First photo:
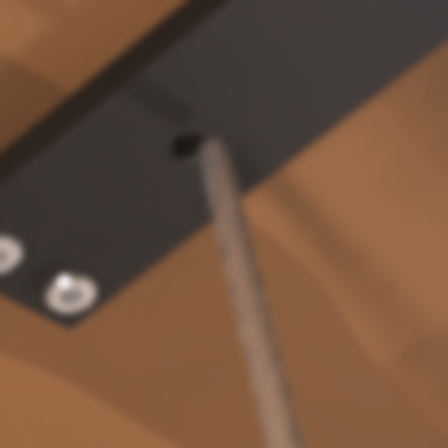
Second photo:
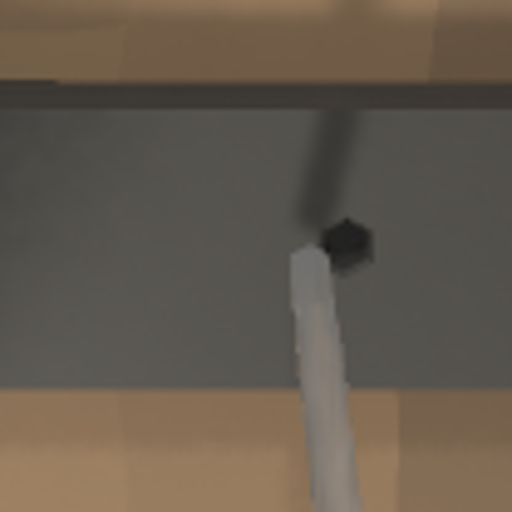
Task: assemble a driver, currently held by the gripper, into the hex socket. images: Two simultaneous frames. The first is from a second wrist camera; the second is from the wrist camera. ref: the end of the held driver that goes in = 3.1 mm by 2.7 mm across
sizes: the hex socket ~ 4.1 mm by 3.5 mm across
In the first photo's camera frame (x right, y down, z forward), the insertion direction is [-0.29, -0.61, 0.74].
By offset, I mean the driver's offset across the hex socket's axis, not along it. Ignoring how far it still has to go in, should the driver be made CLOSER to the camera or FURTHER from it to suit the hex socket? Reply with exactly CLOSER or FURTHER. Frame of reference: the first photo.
FURTHER
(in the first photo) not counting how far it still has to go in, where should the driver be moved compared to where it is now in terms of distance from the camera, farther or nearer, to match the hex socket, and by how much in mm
farther, 1.7 mm
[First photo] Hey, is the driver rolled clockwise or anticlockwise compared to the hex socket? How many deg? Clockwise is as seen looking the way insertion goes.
Hard to tell from this view: probably between 6° clockwise and 23° anticlockwise. I'd look again from closer, or from another side.
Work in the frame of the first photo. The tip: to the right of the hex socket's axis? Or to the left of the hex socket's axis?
right
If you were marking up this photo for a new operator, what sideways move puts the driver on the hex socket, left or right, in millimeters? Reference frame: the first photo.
Left, 2.4 mm
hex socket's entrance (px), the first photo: (189, 148)
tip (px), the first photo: (212, 148)
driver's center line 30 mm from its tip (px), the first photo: (272, 389)
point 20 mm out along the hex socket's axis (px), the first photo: (219, 295)
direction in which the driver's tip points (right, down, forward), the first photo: [-0.30, -0.61, 0.73]
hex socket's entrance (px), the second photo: (346, 247)
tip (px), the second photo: (309, 263)
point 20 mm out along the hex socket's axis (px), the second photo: (365, 377)
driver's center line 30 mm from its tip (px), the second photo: (332, 466)
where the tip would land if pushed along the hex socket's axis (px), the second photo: (307, 248)
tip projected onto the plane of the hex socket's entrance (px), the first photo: (209, 132)
